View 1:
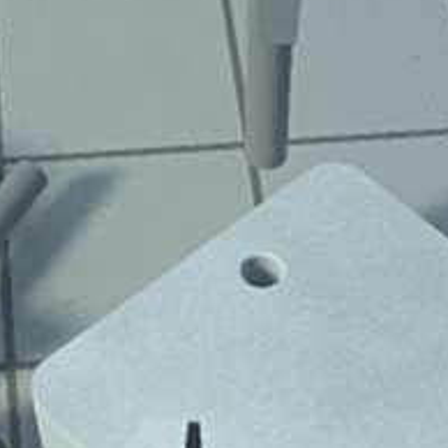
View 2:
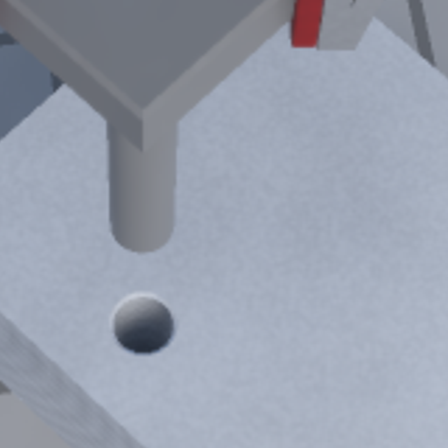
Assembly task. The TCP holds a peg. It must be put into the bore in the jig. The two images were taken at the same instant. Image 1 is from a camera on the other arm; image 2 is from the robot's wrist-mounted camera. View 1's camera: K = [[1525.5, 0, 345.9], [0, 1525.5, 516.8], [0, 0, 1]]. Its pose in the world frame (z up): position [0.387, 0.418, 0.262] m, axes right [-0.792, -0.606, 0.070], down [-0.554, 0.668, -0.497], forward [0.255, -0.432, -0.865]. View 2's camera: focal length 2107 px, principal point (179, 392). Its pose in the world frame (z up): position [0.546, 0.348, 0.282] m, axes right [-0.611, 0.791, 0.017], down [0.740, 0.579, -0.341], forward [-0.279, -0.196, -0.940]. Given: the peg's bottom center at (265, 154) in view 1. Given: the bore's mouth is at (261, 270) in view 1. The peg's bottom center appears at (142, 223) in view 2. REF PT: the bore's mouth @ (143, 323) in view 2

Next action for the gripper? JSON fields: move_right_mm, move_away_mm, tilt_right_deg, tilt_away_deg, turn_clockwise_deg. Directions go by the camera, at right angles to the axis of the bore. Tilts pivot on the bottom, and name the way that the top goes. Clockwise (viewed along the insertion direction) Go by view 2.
{"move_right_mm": 0.1, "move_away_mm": 0.0, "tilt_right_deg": 0, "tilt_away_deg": 0, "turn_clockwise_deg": 0}
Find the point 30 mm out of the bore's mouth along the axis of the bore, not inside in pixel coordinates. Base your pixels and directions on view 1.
(266, 133)
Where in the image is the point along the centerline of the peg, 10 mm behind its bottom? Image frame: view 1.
(267, 102)
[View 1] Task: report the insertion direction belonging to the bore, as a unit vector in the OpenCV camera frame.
[-0.07, 0.50, 0.86]
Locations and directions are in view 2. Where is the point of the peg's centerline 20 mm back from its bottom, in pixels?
(142, 127)
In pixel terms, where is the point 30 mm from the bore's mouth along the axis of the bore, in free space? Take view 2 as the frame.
(143, 204)
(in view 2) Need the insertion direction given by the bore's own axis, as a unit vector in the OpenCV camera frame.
[-0.02, 0.34, 0.94]
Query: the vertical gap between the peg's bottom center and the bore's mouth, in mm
26
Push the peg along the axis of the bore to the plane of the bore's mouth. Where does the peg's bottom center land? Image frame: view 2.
(142, 324)
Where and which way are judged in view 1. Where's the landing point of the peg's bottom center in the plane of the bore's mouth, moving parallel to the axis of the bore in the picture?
(261, 269)
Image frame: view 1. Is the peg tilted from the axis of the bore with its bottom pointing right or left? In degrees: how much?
0°
